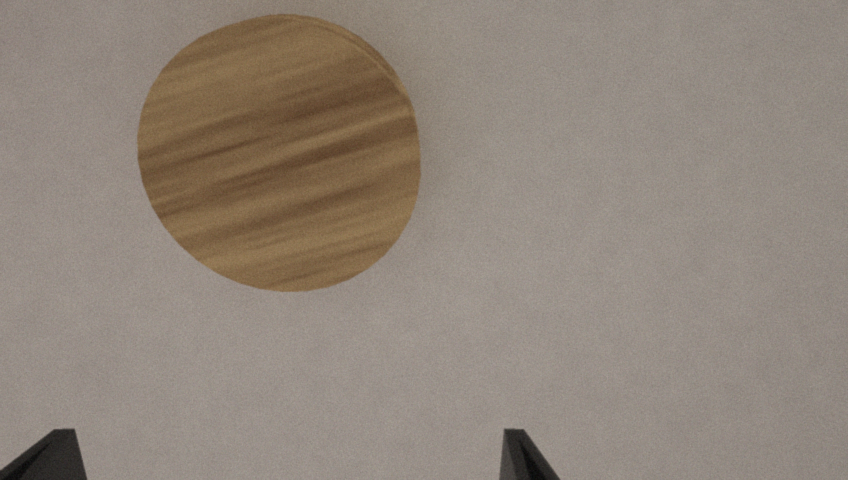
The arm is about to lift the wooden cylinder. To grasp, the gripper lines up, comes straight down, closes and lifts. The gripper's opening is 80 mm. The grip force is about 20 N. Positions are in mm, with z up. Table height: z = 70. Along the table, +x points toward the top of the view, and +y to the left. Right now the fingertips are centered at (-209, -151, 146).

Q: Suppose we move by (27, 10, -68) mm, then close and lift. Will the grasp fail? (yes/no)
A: no
